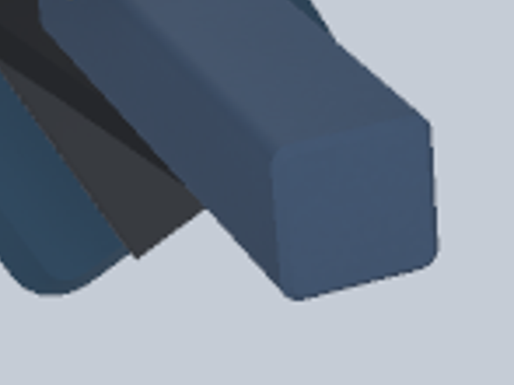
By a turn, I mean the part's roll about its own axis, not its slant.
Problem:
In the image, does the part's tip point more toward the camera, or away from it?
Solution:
toward
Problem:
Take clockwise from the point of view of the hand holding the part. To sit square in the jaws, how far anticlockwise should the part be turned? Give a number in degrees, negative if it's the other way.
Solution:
-26
